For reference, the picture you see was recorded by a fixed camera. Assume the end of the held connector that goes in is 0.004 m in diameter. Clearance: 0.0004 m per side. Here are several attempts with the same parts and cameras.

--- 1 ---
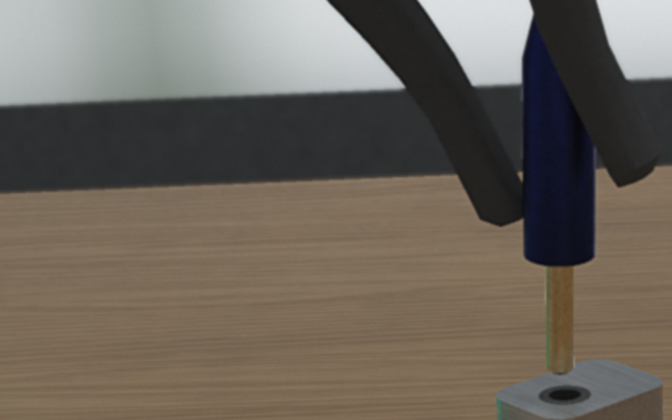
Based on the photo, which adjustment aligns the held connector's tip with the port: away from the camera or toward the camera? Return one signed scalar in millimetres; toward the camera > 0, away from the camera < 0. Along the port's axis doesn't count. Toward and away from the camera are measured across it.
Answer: 2.7
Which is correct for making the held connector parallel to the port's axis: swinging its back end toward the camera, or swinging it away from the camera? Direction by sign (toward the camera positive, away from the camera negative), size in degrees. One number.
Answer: -4
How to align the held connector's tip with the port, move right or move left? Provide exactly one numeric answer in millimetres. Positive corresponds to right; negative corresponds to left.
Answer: 0.5
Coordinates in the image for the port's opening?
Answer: (564, 395)
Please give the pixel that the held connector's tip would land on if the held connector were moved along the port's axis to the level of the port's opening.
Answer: (560, 388)

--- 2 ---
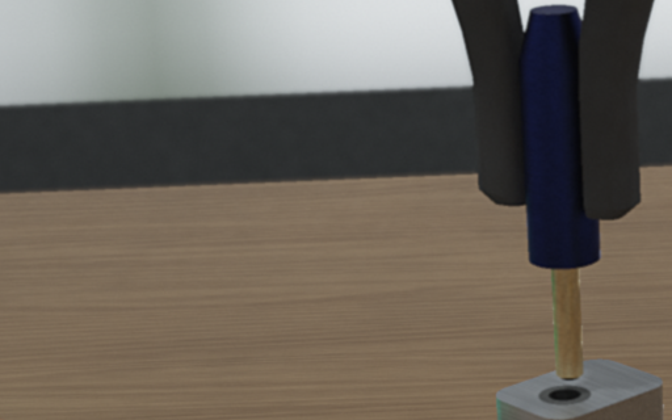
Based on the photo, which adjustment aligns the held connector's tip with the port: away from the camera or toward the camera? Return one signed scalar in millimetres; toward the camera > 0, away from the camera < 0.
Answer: 1.3
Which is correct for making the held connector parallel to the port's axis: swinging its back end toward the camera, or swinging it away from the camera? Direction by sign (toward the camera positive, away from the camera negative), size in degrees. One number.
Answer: -1
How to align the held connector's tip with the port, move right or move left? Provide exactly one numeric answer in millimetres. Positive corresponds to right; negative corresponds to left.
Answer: -0.9
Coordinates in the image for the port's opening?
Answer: (564, 395)
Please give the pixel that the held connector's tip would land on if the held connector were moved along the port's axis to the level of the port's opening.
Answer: (570, 391)

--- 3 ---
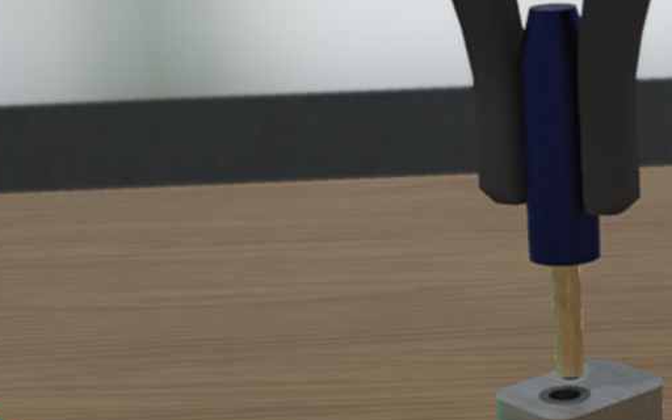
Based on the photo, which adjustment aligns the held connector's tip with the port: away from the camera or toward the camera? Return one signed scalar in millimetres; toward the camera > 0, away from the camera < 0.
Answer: 1.7
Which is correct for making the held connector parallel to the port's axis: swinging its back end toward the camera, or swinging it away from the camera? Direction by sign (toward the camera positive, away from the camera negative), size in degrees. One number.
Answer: 1
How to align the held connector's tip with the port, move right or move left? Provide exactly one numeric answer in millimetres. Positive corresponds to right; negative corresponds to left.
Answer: -1.0
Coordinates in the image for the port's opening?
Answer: (564, 395)
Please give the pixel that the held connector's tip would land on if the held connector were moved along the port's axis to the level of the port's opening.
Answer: (571, 390)

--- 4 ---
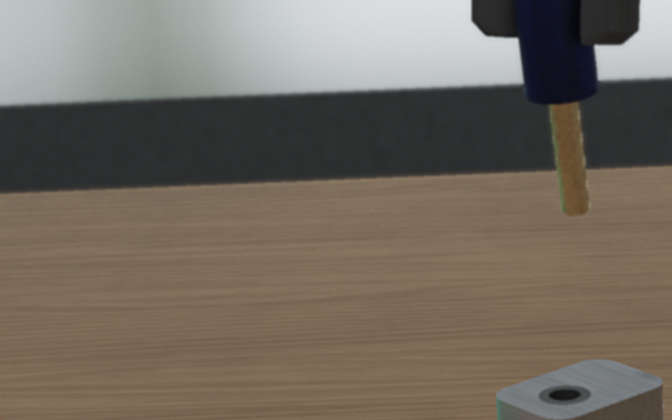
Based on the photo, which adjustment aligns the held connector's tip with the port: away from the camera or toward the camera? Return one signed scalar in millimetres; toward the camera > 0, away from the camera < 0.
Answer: -0.6
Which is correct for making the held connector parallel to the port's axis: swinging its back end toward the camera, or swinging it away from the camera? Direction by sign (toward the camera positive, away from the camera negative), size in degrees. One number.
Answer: -7
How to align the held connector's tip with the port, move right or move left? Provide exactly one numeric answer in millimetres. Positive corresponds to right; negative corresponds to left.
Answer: -2.7
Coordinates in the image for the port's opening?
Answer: (564, 395)
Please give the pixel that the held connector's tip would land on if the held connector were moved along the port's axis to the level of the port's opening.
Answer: (583, 395)

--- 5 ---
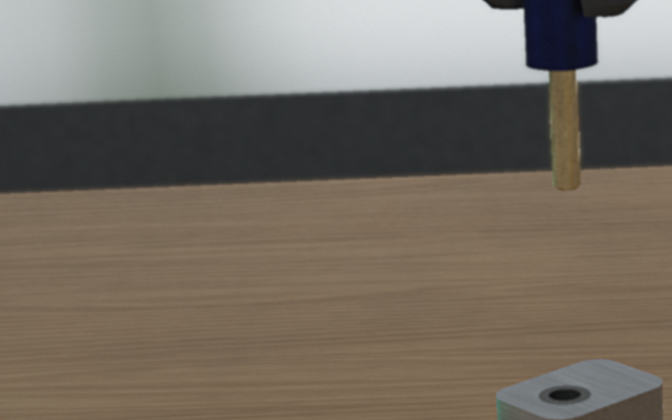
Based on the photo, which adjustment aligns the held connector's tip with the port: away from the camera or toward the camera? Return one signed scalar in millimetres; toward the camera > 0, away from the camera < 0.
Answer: 5.2
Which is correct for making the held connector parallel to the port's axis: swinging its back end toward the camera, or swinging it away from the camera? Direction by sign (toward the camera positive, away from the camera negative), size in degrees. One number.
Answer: 0
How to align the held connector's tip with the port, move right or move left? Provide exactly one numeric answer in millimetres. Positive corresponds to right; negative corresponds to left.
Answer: -1.6
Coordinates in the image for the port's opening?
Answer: (564, 395)
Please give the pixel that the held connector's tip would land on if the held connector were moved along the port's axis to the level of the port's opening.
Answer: (575, 381)

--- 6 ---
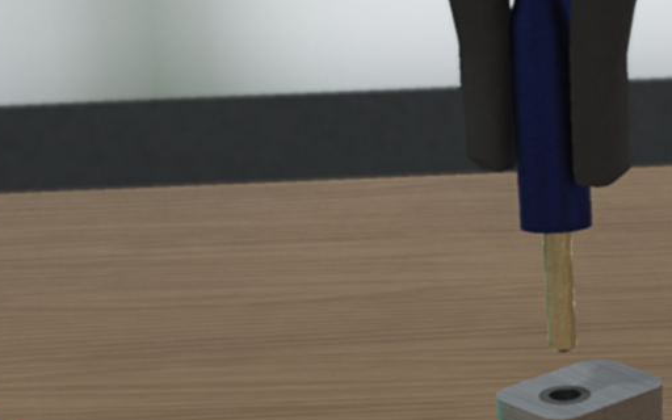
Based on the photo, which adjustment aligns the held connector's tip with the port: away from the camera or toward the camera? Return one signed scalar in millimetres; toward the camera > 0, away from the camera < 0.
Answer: 0.0
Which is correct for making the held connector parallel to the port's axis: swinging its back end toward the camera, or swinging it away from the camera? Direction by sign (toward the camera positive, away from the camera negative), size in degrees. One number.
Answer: 5
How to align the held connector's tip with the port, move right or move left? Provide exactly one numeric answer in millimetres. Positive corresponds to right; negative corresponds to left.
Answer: 0.0
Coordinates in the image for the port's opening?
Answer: (564, 395)
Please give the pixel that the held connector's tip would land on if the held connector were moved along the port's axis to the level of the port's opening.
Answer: (564, 395)

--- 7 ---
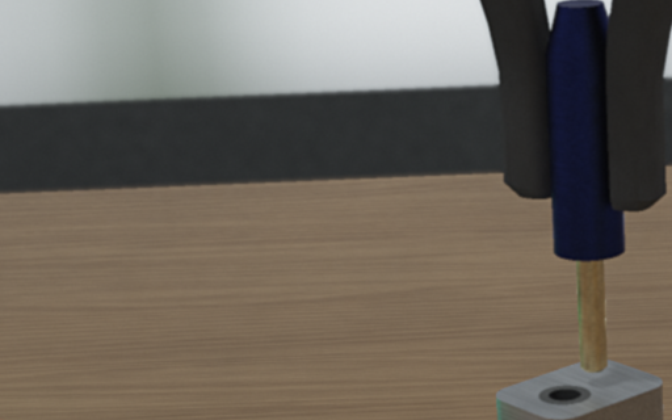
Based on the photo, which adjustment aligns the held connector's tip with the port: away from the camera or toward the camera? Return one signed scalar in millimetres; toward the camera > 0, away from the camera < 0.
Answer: 3.6
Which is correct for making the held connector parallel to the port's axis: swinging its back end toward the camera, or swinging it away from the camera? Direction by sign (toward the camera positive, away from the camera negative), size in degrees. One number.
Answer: 0
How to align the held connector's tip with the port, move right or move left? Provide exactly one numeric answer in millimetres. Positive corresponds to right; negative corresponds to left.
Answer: -4.4
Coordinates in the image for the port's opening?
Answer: (564, 395)
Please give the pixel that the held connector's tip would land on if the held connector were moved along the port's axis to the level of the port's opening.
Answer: (594, 384)

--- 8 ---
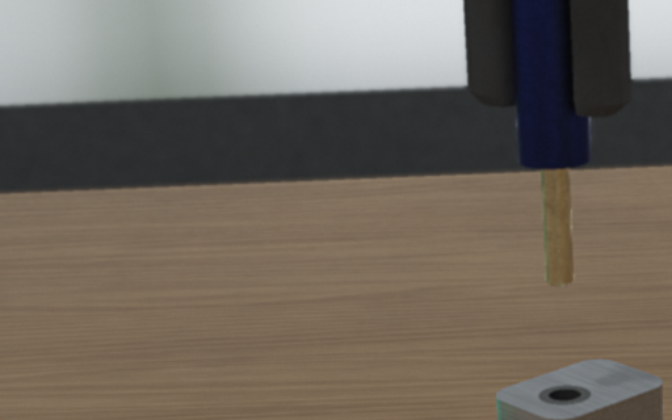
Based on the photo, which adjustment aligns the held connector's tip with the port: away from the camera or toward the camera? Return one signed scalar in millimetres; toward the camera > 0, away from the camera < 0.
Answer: 0.0
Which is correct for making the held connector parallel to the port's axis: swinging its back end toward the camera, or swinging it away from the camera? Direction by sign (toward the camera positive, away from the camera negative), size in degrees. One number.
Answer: 0
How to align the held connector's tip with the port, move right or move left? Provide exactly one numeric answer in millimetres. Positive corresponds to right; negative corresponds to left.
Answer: 0.0
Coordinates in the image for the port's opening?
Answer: (564, 395)
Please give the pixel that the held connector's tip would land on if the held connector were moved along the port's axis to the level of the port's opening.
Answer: (564, 395)
